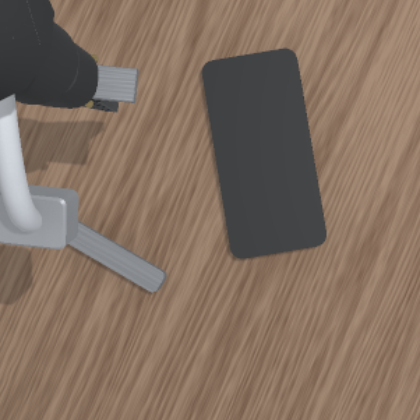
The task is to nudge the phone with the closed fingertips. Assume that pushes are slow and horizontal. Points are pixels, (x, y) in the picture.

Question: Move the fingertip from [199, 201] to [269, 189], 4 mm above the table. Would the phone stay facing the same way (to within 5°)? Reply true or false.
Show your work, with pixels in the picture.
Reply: In the picture, it goes mostly right.
The center of mass is at [264, 153].
The push's line passes below the center of mass.
Pushing right, below the center of mass, turns it counterclockwise.
Answer: false
